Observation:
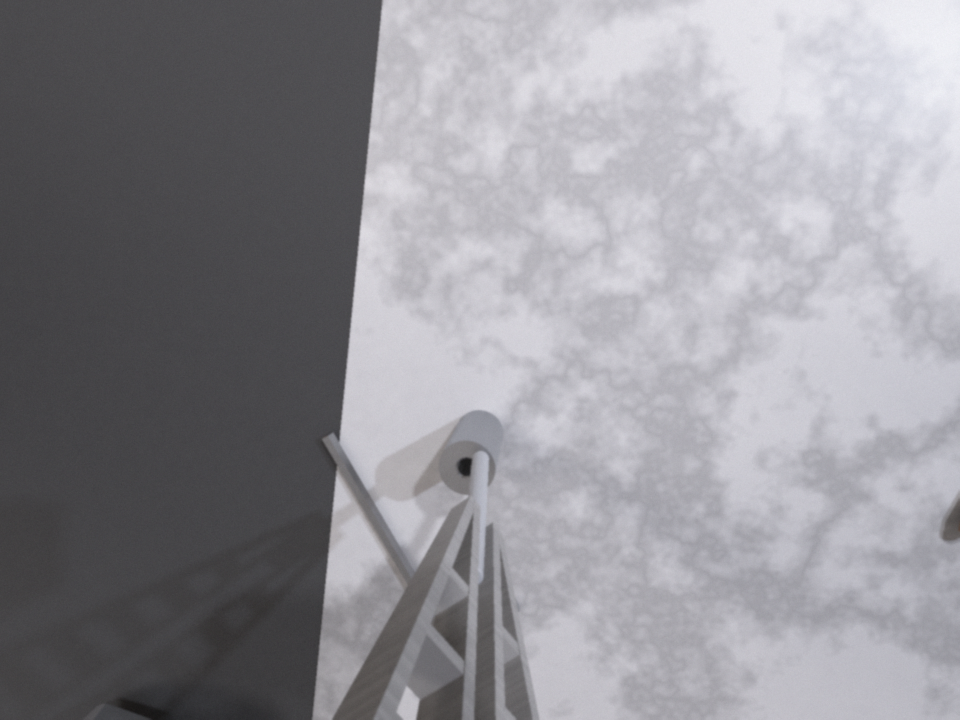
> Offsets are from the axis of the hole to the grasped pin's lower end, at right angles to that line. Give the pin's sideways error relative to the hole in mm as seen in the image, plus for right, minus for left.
+2.7 mm

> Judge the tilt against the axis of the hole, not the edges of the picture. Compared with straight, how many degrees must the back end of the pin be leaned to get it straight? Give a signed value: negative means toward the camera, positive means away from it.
-1.7°

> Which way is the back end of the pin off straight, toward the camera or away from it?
Away from the camera, by 1.7°.

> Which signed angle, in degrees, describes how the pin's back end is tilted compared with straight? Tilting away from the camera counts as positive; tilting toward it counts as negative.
+1.7°

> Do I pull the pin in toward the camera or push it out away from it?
Push it out away from the camera, 4.2 mm.

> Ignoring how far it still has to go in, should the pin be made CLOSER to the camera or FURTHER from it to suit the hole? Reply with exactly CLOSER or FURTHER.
FURTHER

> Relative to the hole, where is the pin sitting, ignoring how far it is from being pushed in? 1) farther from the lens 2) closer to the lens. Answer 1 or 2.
2

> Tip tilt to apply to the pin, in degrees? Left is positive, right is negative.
-5.4°
